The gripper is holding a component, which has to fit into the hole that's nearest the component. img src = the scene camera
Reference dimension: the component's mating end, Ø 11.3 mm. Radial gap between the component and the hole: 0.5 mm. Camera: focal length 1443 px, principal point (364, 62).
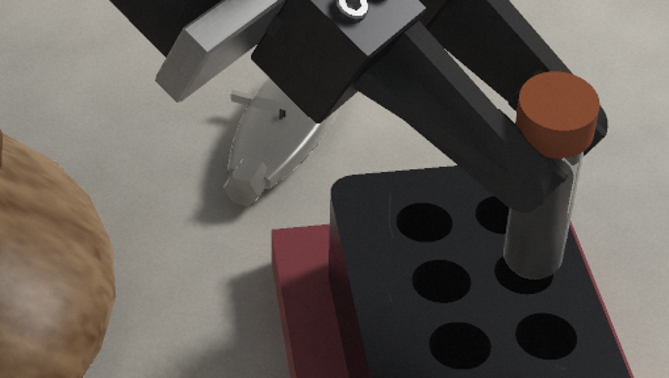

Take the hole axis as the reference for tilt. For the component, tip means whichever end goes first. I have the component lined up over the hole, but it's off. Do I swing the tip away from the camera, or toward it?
Toward the camera.

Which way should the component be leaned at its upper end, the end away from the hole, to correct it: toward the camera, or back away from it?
Back away from it

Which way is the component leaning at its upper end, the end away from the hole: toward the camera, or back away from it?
Toward the camera

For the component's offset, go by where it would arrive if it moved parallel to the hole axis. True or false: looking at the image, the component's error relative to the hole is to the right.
False

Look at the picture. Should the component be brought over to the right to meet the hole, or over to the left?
right

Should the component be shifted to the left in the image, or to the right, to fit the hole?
It should be shifted to the right.
